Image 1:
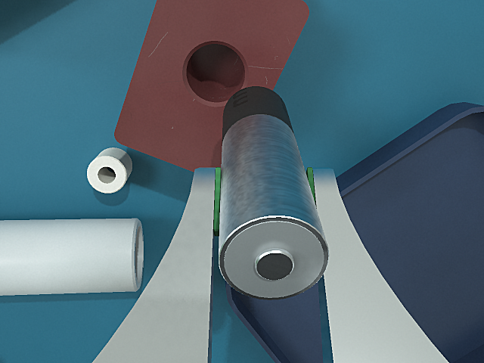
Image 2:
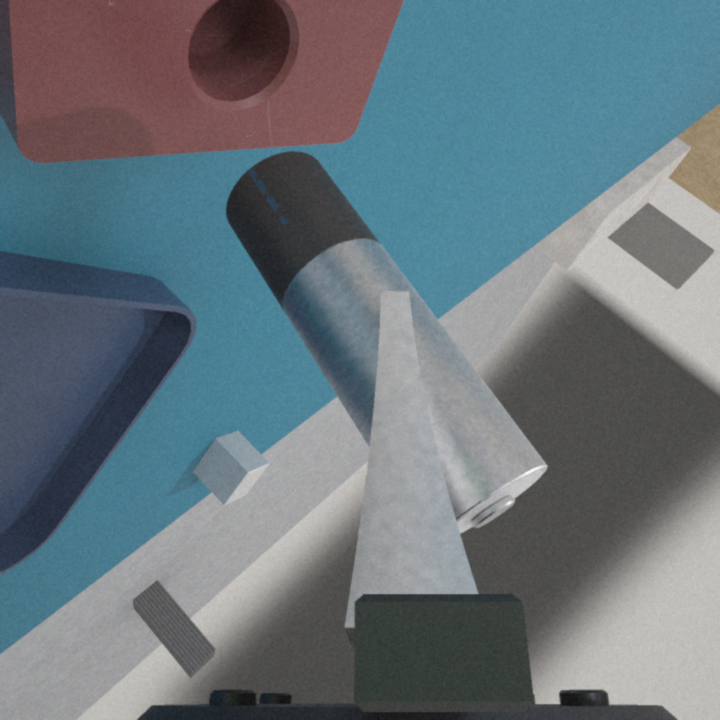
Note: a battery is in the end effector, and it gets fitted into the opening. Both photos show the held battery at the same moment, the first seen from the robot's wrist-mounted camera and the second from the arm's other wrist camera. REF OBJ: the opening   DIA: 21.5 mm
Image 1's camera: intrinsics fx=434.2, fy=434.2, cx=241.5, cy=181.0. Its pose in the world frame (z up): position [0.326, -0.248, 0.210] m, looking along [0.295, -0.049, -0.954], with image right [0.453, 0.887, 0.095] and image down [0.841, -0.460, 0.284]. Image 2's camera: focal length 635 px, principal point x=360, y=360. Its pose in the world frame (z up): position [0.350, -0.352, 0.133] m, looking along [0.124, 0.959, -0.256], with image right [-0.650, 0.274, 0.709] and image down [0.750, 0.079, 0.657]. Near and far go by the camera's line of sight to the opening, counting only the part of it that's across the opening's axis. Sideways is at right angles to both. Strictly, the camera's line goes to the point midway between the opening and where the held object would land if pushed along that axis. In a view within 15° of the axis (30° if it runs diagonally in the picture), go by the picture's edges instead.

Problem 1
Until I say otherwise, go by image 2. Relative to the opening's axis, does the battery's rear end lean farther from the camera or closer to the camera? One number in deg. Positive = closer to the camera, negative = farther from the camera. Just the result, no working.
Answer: -1

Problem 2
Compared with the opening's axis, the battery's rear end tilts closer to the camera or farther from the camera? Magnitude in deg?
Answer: farther, 1 deg

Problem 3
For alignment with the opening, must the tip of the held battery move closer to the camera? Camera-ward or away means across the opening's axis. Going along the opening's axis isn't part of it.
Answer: yes

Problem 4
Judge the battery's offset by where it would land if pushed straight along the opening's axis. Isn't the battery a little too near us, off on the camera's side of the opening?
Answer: No

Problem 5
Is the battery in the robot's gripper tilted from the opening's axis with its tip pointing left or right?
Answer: right

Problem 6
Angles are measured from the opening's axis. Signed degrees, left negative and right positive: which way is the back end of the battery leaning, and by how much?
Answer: -3°
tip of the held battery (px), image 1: x=255, y=116
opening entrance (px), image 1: x=215, y=75
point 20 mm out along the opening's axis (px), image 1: x=212, y=91
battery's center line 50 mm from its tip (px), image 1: x=266, y=202
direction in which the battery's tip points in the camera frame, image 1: [-0.03, -0.52, 0.85]
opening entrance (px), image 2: x=244, y=53
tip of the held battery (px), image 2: x=275, y=195
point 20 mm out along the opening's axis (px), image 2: x=297, y=114
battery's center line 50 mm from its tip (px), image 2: x=417, y=401
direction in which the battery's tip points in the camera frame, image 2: [-0.51, -0.77, 0.39]
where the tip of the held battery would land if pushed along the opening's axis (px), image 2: x=223, y=127
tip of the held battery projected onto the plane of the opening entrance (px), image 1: x=253, y=95

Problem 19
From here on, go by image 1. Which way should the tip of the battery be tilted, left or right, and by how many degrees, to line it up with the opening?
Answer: Right, 2 degrees

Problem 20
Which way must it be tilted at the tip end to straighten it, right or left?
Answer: right
